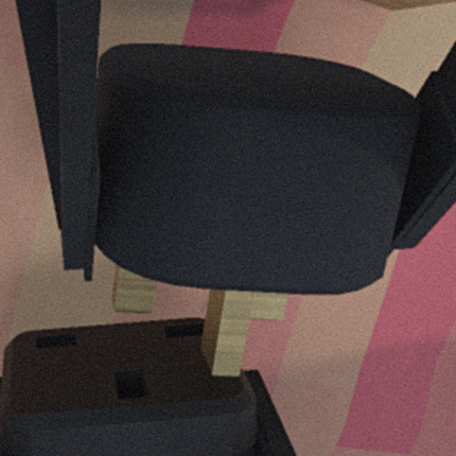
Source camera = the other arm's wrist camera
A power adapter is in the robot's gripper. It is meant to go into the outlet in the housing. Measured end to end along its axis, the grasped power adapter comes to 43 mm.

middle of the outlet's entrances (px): [125, 361]
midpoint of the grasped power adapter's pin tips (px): [208, 339]
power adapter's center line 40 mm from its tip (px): [248, 87]
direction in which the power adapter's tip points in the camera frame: [-0.09, 0.94, 0.33]
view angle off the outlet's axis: 63.0°
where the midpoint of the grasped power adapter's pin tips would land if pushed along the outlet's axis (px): [209, 358]

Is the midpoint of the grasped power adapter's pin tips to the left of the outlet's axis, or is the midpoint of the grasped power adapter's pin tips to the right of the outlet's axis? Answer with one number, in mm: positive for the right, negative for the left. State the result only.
13.1

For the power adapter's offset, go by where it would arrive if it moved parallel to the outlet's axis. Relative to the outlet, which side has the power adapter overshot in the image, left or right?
Right

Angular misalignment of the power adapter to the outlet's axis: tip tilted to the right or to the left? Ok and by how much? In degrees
left, 9.3°

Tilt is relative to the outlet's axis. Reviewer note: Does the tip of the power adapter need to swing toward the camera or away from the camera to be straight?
The tip needs to swing 2.1° toward the camera.

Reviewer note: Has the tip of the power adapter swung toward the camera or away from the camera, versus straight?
The tip has swung 2.1° away from the camera.
